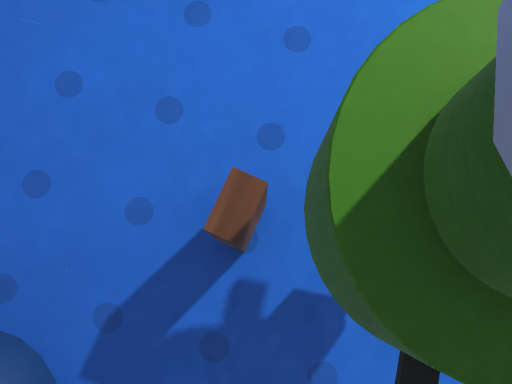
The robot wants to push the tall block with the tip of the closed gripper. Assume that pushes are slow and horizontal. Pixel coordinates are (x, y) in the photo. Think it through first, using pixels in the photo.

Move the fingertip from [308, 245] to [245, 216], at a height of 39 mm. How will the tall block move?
Center of mass: [239, 215]
The push is 39 mm up, and the edge of the base is 6 mm past the center of mass.
Tipping takes table friction over about 0.2, and most tables have more.
Answer: It starts to tip over.
